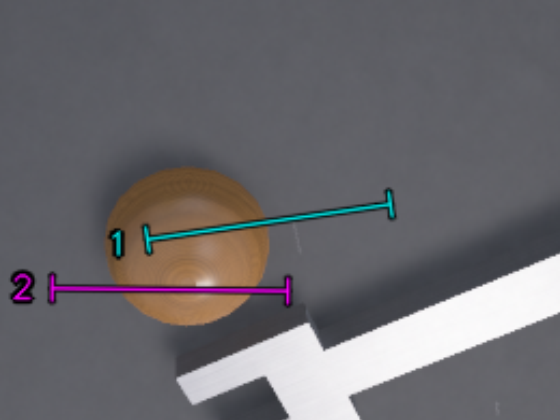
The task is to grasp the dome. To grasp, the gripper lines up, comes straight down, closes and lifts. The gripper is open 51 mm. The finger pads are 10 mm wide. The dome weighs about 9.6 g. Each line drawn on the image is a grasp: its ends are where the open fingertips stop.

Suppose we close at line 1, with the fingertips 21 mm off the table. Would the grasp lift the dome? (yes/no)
no
